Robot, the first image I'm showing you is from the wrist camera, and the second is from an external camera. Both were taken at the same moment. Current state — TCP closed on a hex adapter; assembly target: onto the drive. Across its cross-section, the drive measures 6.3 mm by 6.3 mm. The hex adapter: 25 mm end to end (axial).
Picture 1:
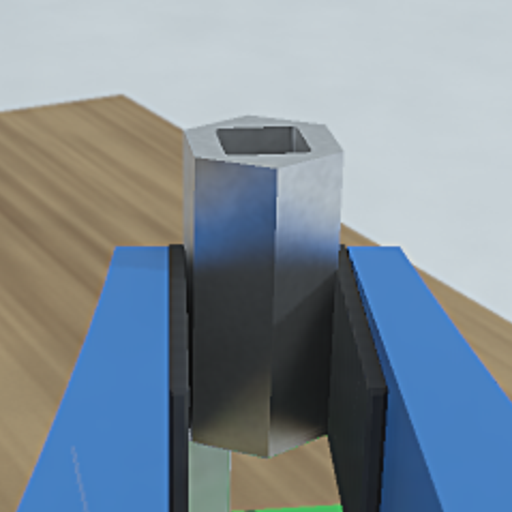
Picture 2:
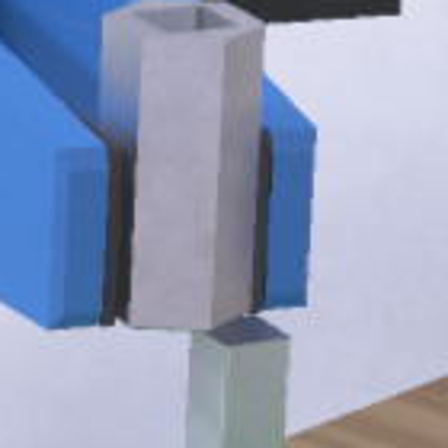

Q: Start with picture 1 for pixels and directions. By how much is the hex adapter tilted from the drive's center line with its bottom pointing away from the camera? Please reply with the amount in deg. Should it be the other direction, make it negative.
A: 0
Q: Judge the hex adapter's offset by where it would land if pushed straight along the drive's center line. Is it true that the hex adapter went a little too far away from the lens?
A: No
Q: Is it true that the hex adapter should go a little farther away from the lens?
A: Yes
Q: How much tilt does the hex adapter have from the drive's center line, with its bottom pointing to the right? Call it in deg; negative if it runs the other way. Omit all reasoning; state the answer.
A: 0
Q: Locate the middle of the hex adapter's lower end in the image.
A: (254, 421)
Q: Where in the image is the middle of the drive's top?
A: (190, 423)
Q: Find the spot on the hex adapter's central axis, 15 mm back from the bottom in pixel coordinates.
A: (258, 259)
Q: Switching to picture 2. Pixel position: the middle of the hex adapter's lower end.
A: (170, 308)
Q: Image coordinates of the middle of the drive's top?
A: (240, 330)
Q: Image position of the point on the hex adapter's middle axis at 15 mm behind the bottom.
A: (178, 137)
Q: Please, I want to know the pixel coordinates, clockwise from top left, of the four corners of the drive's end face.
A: (188, 323), (254, 313), (292, 337), (226, 347)
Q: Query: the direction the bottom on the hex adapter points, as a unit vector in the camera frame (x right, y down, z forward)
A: [-0.04, 0.96, 0.28]
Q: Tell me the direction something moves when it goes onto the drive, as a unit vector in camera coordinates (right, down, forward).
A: [-0.04, 0.96, 0.28]
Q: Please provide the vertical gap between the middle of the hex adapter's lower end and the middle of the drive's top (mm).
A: 1.5
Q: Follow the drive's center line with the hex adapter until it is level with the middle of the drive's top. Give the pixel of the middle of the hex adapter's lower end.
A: (169, 326)
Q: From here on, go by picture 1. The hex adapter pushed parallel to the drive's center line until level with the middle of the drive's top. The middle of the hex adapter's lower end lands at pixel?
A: (254, 437)
